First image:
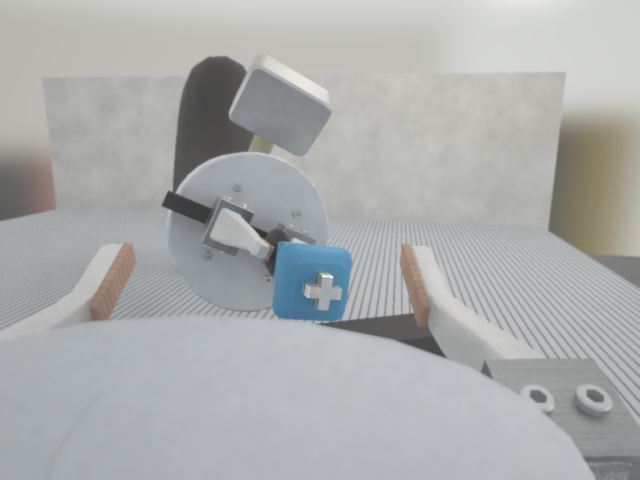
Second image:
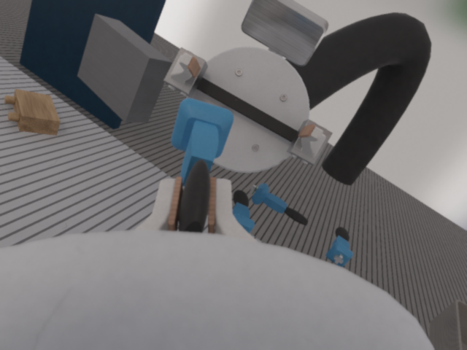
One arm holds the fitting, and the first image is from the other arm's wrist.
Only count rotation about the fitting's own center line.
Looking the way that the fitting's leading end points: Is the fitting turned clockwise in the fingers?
Yes

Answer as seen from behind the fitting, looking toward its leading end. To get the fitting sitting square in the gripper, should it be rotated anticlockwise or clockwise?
Anticlockwise

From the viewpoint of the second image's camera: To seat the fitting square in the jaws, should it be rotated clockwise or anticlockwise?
Anticlockwise
